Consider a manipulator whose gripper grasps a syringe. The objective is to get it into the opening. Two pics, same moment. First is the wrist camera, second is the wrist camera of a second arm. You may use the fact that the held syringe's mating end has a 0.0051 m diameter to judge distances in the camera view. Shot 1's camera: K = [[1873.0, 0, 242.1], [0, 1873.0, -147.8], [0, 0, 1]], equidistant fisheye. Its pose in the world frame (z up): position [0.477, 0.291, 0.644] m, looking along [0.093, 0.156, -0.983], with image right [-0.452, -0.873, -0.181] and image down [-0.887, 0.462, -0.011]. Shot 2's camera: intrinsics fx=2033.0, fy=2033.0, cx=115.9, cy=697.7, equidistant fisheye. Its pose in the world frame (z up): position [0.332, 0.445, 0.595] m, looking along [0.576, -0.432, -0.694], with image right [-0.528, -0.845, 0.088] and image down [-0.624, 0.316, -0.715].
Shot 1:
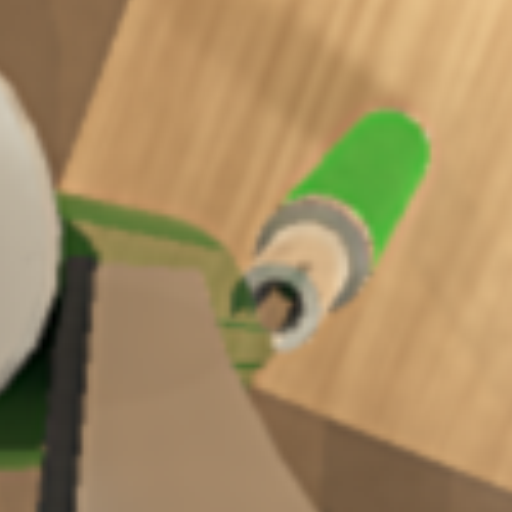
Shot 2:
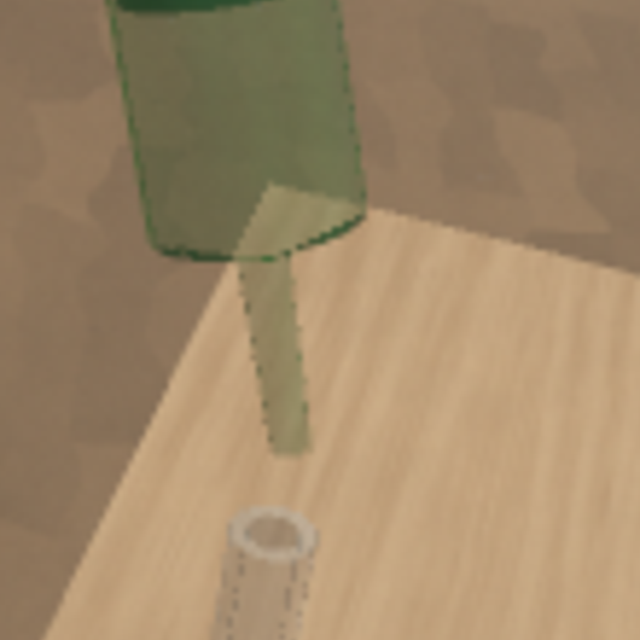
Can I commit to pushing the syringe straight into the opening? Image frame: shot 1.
Not yet. Tilt the syringe's tail end 13° to the right and 15° toward the bottom of the picture, pivoting on its tip. Move the syringe 1.1 mm toward the top of the picture. Then slide it straight in.
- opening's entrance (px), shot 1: (275, 307)
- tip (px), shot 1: (254, 347)
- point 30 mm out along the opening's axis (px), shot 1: (216, 387)
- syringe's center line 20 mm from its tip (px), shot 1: (159, 339)
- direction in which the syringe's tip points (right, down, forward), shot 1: [0.40, 0.27, 0.88]
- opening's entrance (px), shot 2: (273, 533)
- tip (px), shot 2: (291, 448)
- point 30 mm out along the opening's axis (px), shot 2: (317, 285)
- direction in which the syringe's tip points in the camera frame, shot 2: [0.17, 0.85, 0.49]
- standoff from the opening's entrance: 11.7 mm
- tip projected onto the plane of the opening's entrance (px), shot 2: (274, 540)
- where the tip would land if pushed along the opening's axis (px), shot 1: (275, 318)
